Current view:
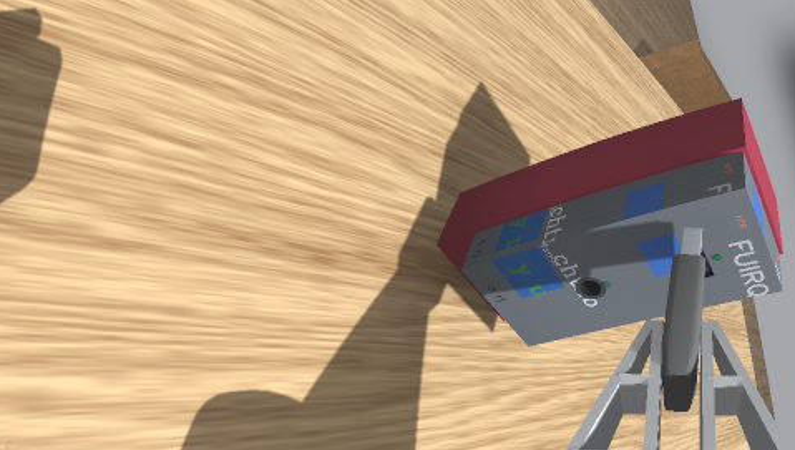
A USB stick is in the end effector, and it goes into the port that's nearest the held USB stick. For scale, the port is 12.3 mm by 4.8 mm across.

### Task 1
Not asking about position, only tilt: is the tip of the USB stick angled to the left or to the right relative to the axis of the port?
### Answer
Right
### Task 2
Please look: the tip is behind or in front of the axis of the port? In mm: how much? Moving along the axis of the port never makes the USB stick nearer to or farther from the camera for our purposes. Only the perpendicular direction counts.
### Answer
8.6 mm in front
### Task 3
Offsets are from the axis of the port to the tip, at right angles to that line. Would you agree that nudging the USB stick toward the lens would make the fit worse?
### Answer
Yes
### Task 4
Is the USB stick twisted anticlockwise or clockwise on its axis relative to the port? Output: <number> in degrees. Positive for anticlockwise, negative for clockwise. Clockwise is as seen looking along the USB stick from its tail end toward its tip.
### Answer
-21
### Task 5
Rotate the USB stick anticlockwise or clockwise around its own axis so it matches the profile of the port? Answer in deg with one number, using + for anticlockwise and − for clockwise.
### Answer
21
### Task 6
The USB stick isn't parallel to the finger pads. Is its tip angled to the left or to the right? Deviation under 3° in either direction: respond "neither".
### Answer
Right
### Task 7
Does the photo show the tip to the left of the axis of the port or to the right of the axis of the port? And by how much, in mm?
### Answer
1.6 mm left
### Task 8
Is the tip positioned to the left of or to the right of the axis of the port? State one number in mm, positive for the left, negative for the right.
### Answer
1.6
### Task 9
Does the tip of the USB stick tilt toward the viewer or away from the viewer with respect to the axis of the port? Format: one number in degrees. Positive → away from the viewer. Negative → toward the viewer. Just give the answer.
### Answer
-1
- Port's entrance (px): (698, 261)
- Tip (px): (692, 245)
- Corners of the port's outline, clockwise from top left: (681, 247), (699, 242), (714, 275), (697, 279)
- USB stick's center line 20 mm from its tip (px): (685, 309)
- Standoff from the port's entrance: 3.4 mm
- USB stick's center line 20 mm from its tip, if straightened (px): (690, 308)
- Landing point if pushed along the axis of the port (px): (692, 236)
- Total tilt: 3°
